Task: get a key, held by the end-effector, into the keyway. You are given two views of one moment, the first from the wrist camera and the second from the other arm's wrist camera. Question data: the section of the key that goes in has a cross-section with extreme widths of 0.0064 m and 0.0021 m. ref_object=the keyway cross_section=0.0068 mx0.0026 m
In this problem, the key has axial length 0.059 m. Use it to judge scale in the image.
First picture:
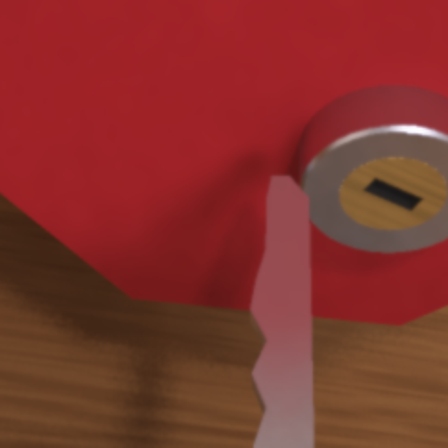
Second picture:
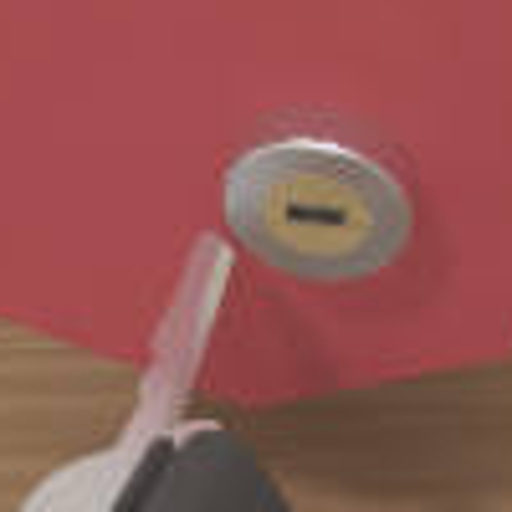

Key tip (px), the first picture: (280,181)
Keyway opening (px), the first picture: (393,194)
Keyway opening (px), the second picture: (315,215)
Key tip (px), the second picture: (212,237)
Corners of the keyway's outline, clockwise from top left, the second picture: (285,204), (345,209), (346,226), (286,220)
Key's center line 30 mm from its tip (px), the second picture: (146,436)
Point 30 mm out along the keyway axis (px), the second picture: (258,414)
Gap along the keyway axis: 0.2 mm
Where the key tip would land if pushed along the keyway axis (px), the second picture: (212,236)
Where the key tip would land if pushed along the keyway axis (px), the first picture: (280,180)
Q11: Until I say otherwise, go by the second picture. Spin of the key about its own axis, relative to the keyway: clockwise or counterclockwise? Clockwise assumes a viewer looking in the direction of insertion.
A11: Counterclockwise
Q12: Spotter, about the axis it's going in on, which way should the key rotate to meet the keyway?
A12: Clockwise
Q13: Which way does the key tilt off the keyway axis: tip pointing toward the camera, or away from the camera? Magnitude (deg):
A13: 0 deg
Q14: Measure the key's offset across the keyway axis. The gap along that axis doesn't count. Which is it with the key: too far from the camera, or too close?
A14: Too far from the camera, 8.1 mm.
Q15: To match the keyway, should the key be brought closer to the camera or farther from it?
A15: Closer
